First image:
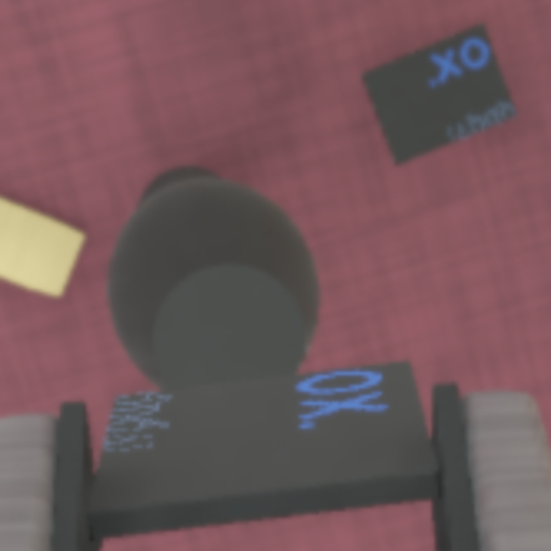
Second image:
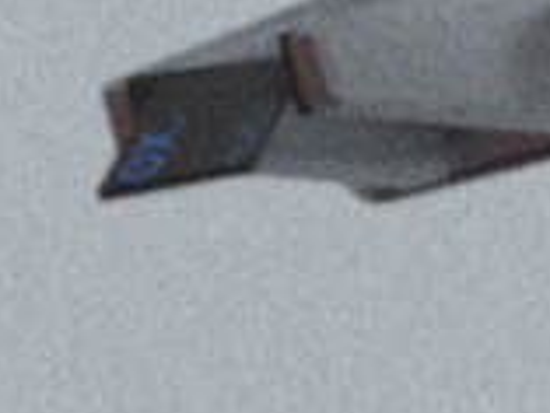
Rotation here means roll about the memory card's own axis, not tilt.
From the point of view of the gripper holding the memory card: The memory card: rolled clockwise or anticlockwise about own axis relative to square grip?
anticlockwise
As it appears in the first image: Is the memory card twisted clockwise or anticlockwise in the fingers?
anticlockwise
